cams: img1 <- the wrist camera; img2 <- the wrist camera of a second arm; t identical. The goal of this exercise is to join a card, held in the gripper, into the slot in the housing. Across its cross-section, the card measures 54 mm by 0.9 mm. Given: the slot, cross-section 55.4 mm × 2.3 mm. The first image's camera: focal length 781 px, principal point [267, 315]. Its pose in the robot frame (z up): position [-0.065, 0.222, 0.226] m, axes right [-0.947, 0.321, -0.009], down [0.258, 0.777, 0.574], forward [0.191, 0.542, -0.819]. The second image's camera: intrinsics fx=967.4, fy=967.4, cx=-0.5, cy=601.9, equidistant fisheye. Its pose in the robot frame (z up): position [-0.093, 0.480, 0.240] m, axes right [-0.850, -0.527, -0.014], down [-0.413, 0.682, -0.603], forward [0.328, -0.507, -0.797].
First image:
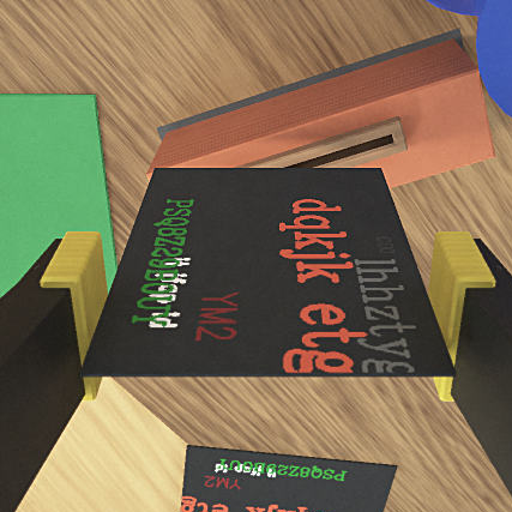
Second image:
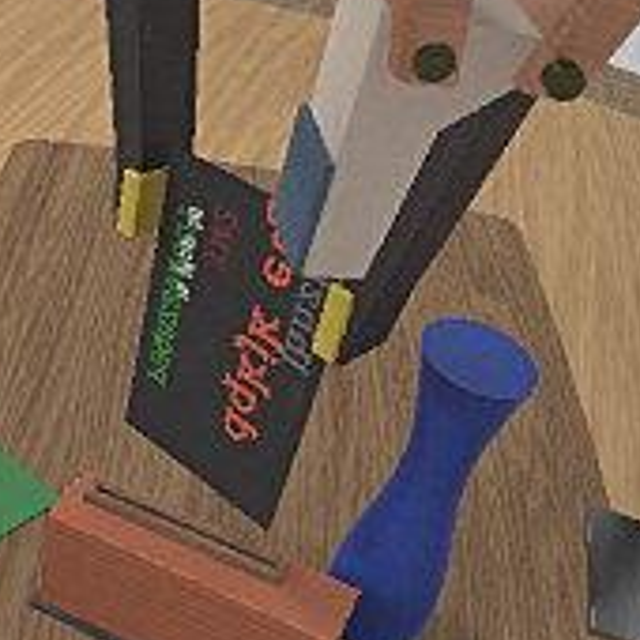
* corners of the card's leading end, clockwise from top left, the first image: [160, 167], [375, 167], [375, 171], [160, 171]
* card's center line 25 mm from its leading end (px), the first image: [267, 210]
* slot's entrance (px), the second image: [185, 524]
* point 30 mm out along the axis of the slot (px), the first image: [285, 218]
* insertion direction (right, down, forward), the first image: [0.04, -0.51, 0.86]
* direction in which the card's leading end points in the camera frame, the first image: [0.00, -0.50, 0.86]

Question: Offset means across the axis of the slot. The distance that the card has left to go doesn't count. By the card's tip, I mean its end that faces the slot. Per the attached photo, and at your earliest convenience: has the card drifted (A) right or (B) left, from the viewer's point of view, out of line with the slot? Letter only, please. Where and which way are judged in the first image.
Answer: B

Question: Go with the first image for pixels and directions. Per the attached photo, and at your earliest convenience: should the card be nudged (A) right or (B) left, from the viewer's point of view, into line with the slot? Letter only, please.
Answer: A
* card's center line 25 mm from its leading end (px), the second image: [212, 402]
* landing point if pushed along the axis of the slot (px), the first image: [269, 152]

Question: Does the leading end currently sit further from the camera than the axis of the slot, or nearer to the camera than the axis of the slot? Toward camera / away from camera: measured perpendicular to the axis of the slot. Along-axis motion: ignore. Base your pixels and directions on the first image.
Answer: nearer

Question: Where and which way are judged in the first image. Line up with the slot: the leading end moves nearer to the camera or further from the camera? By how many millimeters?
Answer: 4.9 mm further
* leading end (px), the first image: [267, 169]
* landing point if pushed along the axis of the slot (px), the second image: [186, 507]

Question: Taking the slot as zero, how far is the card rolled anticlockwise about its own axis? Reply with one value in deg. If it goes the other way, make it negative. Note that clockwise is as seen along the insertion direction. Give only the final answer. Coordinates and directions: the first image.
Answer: -19

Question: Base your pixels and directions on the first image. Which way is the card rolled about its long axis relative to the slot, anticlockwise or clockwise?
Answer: clockwise

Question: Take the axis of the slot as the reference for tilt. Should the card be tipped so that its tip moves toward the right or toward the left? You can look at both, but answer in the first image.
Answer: Its tip should move toward the right.
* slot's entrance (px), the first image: [287, 171]
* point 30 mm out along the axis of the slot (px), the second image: [204, 440]
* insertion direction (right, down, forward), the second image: [-0.03, 0.66, 0.75]
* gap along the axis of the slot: 12.8 mm
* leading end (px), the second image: [193, 473]

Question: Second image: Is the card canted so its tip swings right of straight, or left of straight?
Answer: Left

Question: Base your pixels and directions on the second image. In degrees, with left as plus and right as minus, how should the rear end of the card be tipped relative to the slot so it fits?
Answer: +2°
